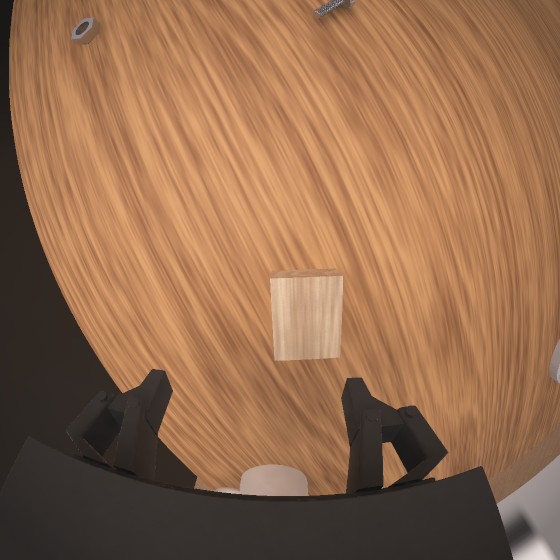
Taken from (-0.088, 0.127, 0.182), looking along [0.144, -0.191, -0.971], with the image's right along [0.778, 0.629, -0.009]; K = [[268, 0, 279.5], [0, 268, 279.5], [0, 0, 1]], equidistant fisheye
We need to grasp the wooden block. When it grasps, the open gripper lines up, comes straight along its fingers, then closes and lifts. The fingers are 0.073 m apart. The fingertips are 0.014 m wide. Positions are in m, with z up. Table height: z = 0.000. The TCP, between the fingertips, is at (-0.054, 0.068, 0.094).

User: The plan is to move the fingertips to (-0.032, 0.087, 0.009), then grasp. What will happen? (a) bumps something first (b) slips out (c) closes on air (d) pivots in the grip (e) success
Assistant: e

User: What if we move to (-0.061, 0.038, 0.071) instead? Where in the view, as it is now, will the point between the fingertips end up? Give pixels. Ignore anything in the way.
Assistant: (213, 389)

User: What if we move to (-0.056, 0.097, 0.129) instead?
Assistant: (305, 399)

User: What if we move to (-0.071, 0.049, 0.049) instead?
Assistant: (218, 346)

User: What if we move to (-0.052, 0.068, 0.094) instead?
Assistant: (257, 391)

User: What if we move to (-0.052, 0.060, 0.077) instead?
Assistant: (251, 381)

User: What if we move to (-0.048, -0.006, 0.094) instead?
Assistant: (185, 467)

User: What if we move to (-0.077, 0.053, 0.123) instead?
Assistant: (163, 428)

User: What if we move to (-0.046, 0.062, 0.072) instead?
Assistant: (265, 379)
